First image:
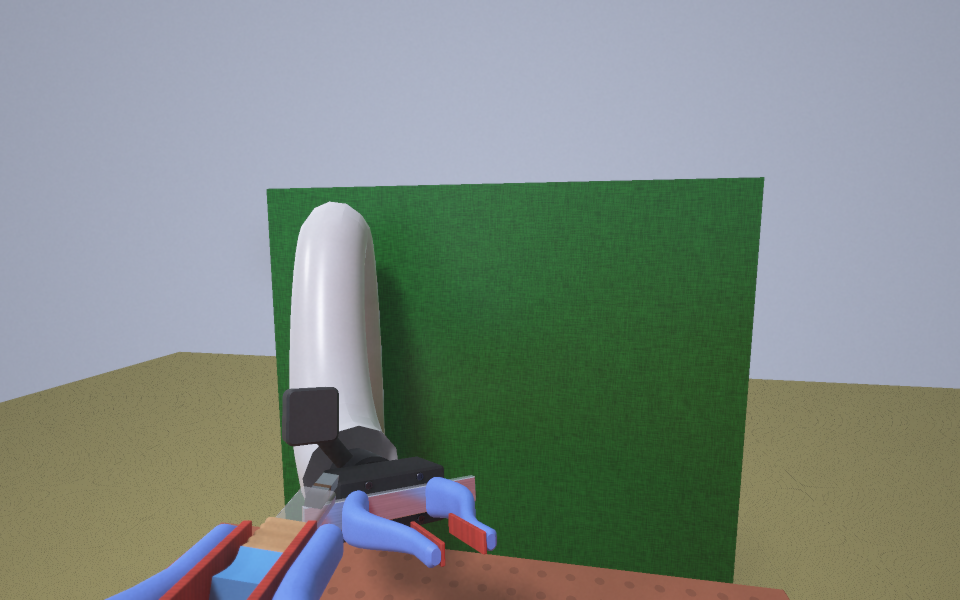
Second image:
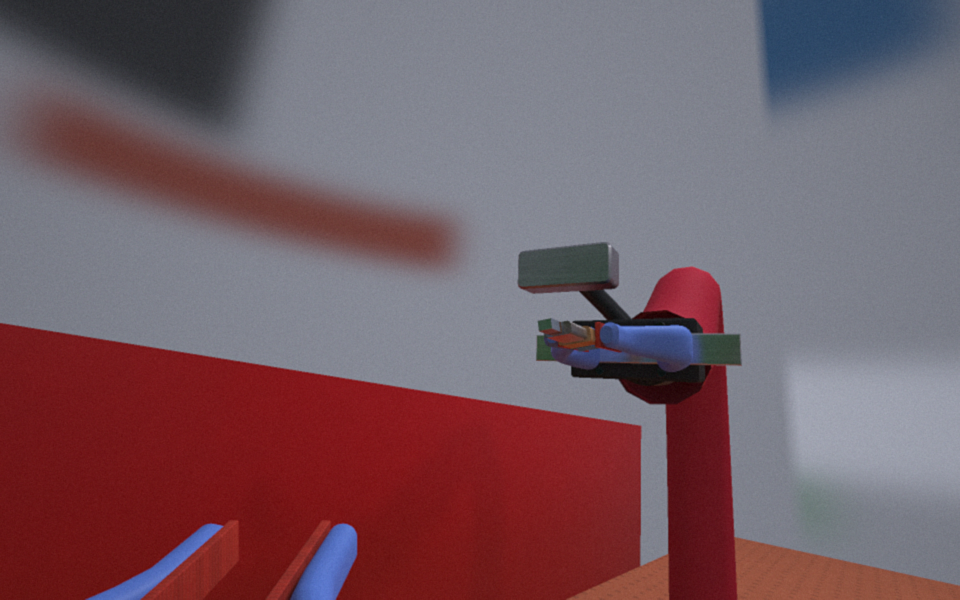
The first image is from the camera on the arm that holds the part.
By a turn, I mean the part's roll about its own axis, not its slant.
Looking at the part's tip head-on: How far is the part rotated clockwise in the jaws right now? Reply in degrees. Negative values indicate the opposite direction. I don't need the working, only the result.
-10
